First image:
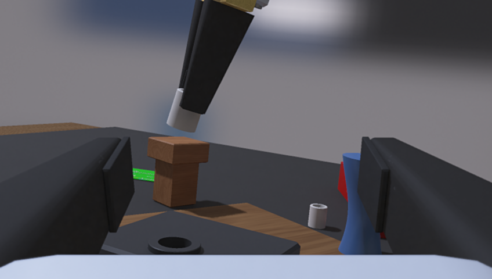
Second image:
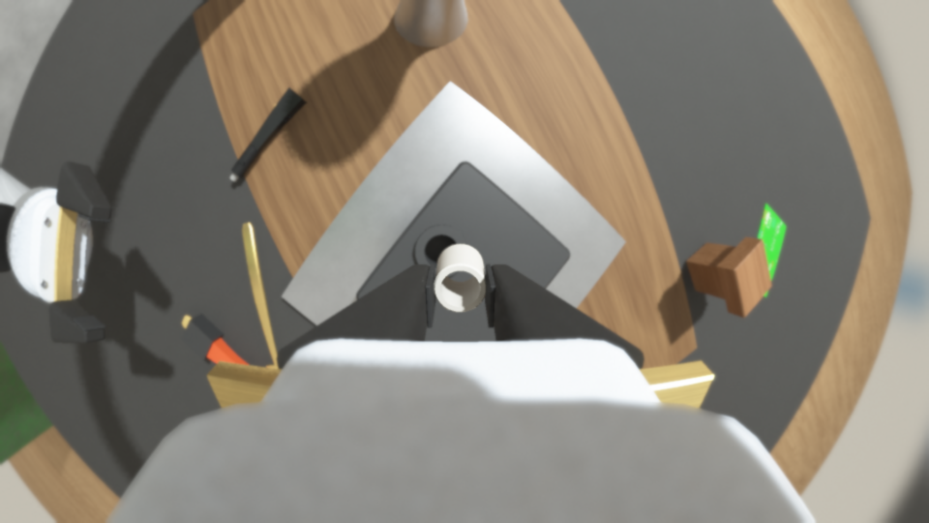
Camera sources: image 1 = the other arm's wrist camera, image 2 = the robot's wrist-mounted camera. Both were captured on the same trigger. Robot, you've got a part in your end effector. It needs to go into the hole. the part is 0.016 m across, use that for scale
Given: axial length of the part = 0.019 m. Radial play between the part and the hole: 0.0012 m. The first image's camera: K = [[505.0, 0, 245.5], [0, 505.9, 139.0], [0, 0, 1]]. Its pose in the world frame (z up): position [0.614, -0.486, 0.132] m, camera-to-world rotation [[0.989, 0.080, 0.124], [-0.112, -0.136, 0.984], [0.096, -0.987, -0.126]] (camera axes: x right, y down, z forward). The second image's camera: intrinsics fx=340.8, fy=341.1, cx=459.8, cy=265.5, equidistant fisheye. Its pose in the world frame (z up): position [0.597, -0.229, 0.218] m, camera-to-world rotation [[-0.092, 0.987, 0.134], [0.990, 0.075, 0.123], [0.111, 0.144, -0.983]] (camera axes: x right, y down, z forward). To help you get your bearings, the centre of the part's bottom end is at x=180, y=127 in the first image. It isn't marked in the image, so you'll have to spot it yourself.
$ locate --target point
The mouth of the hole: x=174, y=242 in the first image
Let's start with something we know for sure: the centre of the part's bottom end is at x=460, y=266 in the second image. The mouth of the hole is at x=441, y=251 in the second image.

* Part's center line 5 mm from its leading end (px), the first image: x=183, y=118
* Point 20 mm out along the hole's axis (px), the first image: x=177, y=206
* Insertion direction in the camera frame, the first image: [-0.10, 0.99, 0.13]
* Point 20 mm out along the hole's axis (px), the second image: x=444, y=256
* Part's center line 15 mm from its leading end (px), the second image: x=460, y=283
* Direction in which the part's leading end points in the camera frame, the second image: [0.00, -0.36, 0.93]
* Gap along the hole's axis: 63.1 mm
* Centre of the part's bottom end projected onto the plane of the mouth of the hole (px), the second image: x=447, y=249
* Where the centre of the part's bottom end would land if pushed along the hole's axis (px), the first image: x=171, y=240

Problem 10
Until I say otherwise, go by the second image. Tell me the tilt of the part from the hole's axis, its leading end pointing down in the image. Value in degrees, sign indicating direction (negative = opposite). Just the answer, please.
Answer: -13

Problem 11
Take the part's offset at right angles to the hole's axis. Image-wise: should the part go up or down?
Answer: Down

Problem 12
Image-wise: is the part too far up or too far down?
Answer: Too far up

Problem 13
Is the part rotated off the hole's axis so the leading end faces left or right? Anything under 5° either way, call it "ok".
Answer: Right
